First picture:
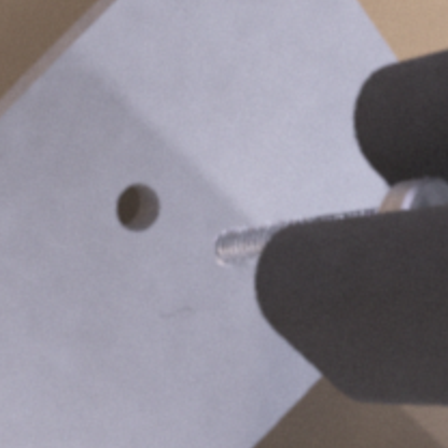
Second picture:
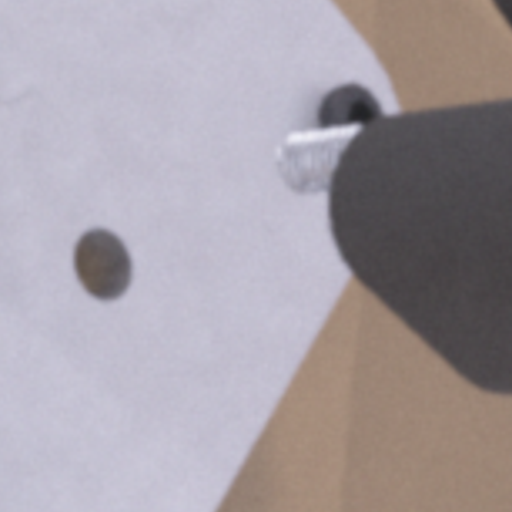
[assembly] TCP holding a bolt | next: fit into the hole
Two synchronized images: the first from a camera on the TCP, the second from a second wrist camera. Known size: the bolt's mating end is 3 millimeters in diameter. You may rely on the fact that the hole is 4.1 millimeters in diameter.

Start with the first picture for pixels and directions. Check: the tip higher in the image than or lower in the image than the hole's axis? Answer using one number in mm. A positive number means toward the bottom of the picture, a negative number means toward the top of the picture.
1.2
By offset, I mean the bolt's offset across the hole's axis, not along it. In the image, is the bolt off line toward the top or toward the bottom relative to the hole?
Toward the bottom
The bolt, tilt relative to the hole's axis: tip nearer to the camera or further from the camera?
Nearer
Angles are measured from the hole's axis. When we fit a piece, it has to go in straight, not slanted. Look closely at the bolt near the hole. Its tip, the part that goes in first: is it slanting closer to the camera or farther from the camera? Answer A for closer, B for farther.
A
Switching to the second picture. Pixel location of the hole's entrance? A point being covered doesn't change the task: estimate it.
(103,264)
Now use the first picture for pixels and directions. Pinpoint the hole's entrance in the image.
(138,207)
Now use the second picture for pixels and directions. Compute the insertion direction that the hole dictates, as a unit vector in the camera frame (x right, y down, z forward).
[-0.60, 0.11, 0.79]
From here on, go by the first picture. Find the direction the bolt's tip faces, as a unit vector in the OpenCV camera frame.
[-0.50, -0.09, 0.86]
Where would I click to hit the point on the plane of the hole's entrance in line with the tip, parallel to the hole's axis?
(142,224)
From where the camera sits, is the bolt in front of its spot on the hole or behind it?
behind
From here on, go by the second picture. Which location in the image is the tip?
(298,163)
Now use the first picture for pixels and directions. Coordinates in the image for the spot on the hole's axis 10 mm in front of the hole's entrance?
(186,220)
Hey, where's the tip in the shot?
(227,247)
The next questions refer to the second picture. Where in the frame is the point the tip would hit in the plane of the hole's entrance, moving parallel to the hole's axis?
(92,239)
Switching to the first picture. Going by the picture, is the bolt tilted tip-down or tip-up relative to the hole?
tip-down
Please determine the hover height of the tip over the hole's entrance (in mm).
16.6
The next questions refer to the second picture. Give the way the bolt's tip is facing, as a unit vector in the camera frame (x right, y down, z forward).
[-0.50, -0.09, 0.86]
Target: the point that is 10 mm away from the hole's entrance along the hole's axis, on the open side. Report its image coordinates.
(222,222)
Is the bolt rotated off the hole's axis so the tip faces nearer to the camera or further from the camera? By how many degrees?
11 deg further
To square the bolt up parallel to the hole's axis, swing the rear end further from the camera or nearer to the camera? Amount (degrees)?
11 deg further
